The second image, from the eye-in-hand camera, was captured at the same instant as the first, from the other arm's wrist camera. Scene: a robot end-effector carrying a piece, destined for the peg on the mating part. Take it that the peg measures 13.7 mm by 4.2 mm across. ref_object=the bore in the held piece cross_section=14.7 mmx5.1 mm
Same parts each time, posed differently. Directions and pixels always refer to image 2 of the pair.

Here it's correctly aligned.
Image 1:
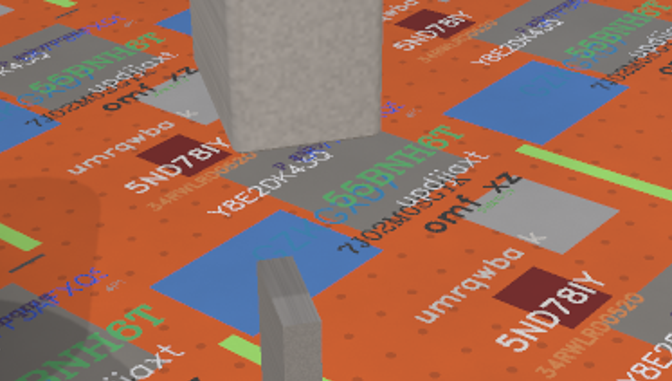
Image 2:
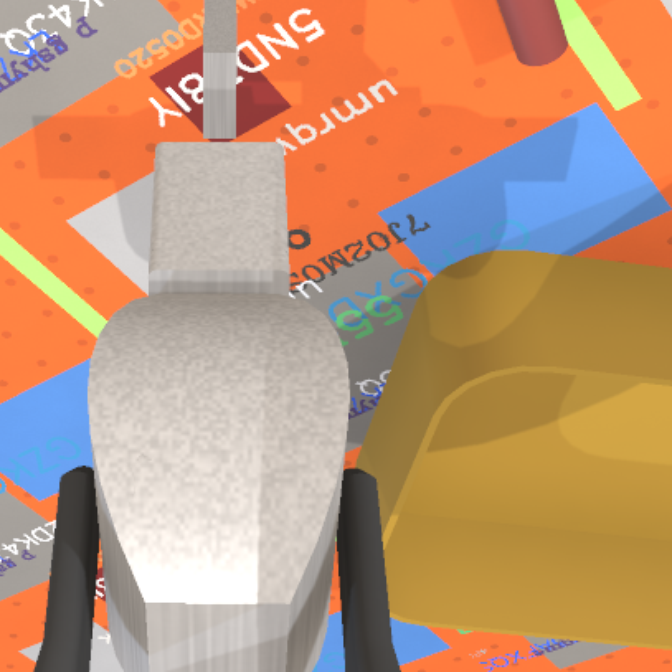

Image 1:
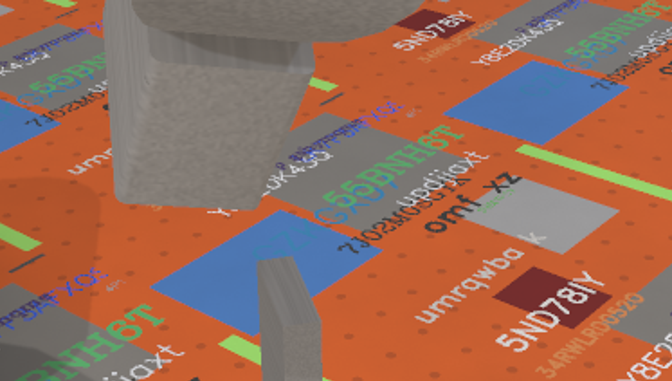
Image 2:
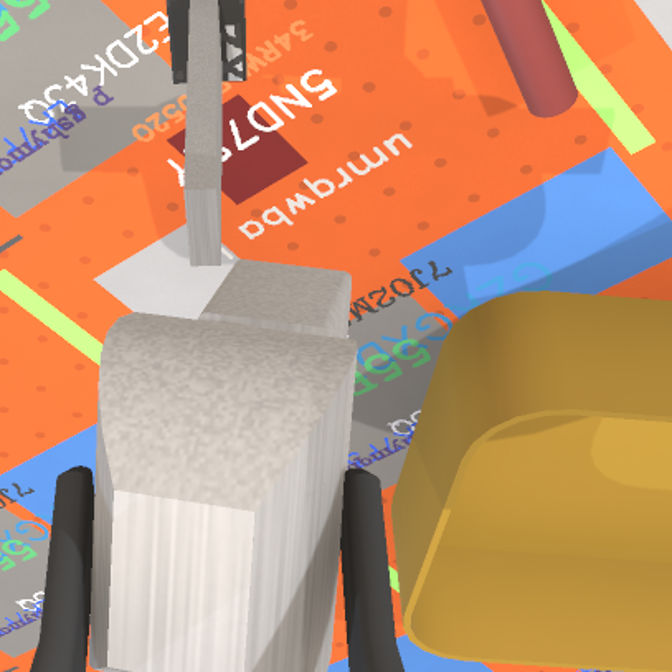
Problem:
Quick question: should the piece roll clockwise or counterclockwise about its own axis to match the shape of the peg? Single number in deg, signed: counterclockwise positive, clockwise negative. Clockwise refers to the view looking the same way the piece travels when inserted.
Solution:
3
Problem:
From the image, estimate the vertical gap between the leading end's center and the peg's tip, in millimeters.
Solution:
22.0 mm

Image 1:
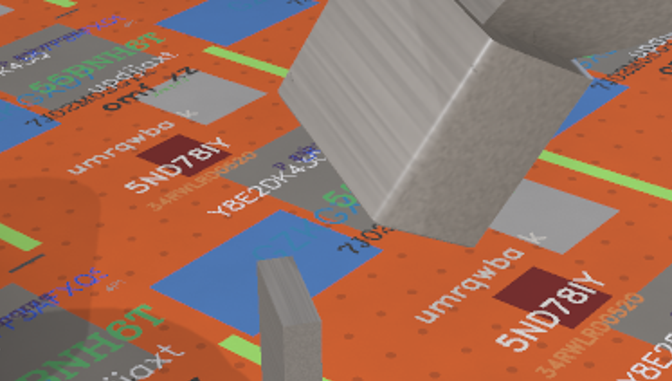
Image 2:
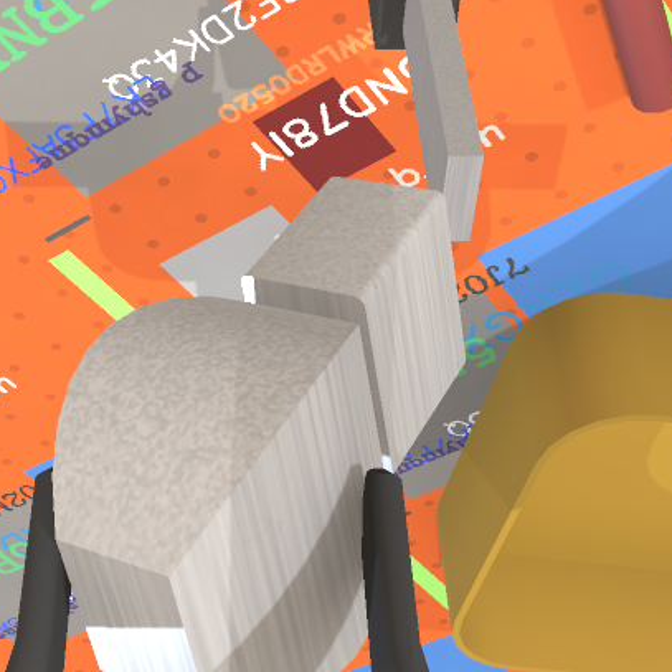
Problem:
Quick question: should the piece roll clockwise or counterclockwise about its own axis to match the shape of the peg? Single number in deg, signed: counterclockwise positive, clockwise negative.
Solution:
-14
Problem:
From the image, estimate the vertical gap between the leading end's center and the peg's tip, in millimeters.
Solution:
14.3 mm

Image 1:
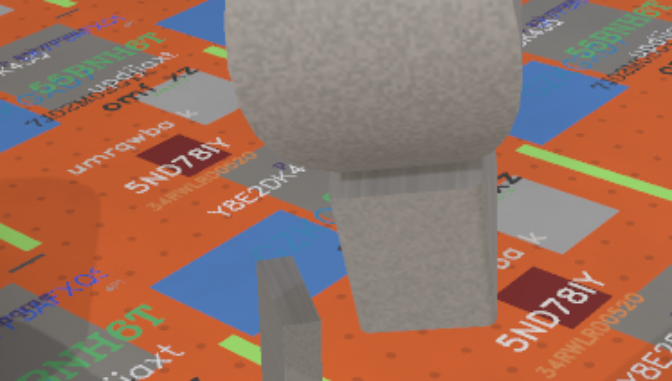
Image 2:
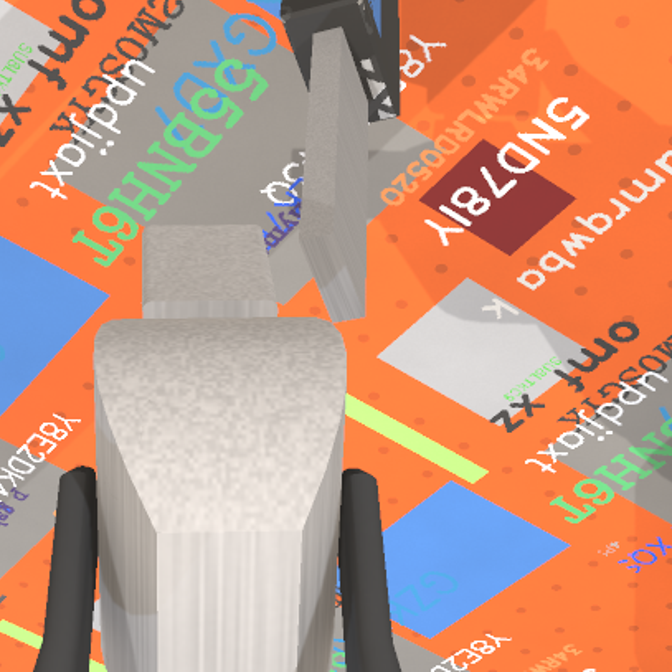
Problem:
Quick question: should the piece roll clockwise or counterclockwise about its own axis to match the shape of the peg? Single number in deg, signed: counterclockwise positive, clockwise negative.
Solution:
20
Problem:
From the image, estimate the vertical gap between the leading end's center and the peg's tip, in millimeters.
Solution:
4.3 mm

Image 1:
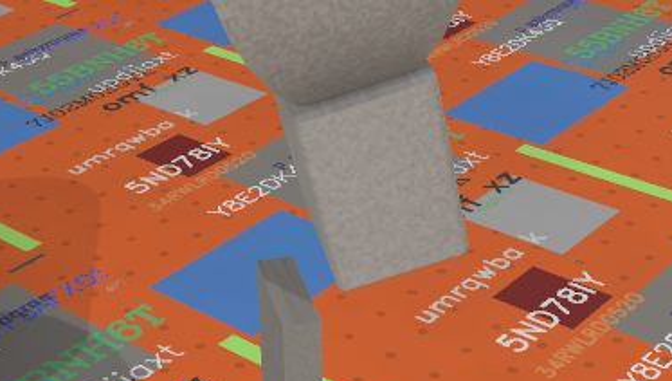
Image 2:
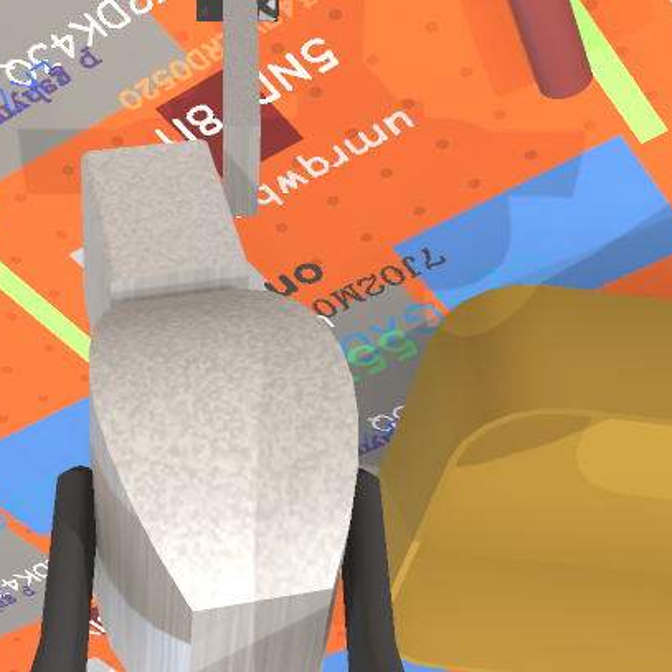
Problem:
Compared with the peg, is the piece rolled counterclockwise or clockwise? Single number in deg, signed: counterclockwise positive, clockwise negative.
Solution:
-3
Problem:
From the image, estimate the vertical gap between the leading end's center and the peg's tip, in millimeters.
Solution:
5.5 mm
